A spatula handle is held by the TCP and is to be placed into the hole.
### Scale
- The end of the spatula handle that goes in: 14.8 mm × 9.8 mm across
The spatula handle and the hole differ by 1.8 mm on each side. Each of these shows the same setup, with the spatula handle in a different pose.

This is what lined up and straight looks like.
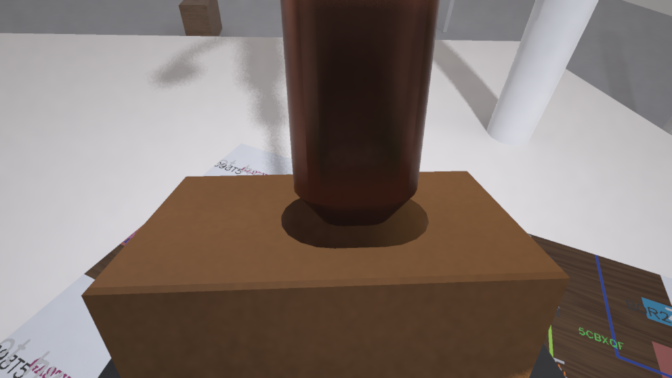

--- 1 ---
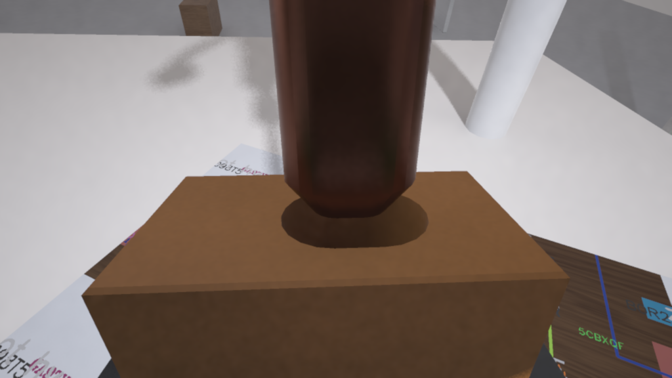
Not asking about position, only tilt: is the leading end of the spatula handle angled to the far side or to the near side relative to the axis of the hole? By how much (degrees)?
0 deg
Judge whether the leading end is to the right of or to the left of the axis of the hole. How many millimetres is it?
Left, 0.7 mm
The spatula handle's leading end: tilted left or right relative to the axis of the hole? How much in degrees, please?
0 deg
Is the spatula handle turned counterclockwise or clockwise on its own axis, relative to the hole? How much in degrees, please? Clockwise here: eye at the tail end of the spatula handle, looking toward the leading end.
0 deg
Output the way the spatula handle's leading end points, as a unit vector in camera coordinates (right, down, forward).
[0.00, 0.89, 0.46]
